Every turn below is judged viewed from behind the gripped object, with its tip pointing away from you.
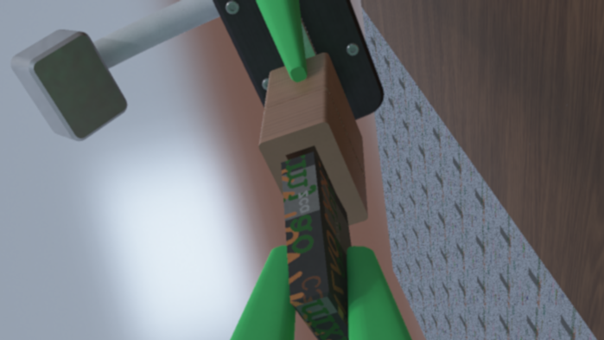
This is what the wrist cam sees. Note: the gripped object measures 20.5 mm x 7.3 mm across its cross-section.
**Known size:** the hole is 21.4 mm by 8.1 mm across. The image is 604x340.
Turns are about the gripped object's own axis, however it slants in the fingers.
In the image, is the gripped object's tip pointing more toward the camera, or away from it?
away
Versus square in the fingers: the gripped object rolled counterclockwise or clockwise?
counterclockwise
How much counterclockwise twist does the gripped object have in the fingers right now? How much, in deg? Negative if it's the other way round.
+21
